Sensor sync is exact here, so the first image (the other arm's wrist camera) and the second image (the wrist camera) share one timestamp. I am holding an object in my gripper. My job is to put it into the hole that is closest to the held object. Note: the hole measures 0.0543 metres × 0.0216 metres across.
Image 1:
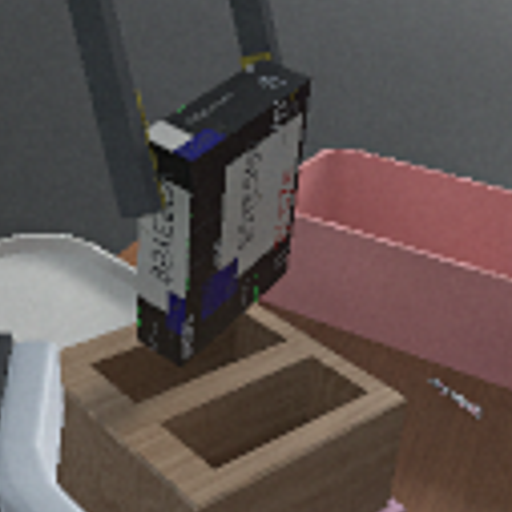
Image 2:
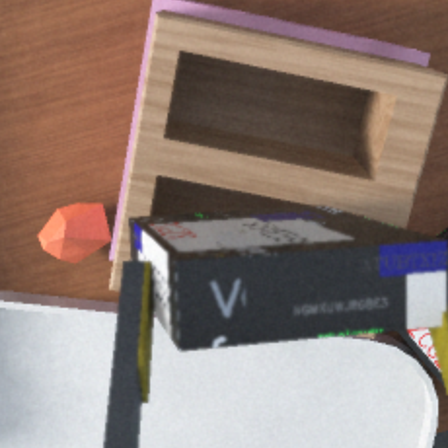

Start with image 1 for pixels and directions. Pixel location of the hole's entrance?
(192, 351)

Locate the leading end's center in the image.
(215, 305)

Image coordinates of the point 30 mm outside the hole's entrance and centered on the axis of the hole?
(199, 255)

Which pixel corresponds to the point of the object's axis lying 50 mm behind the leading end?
(226, 159)

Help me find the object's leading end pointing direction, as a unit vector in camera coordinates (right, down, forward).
[-0.06, 0.82, 0.58]

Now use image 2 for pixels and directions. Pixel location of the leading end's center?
(228, 242)

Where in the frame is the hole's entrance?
(253, 235)

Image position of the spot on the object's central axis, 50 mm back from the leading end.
(288, 278)

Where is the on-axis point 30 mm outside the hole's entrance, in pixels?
(259, 271)

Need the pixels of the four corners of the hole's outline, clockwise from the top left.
(156, 174), (365, 215), (344, 293), (142, 255)

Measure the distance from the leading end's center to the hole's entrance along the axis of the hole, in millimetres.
13 mm

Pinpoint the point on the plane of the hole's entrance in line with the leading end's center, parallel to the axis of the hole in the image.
(227, 228)

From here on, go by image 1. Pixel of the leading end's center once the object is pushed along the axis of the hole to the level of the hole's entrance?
(212, 345)

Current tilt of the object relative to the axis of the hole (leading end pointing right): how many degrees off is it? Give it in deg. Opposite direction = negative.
0.7

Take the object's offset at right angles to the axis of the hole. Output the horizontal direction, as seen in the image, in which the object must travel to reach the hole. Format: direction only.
left

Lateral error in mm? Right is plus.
5 mm

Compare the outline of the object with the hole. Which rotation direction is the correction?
Clockwise

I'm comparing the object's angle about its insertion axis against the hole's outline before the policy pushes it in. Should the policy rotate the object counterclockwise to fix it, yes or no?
No.

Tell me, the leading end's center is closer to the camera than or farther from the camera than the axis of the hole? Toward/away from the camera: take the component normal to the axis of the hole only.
Farther

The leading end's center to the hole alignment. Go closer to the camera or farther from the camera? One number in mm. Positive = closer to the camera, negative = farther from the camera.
4

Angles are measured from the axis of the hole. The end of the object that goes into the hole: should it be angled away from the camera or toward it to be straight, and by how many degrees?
Toward the camera, 14.1°

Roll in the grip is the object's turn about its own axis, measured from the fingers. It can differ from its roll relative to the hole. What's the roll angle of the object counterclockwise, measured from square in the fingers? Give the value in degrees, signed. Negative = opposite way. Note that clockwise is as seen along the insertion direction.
0.8
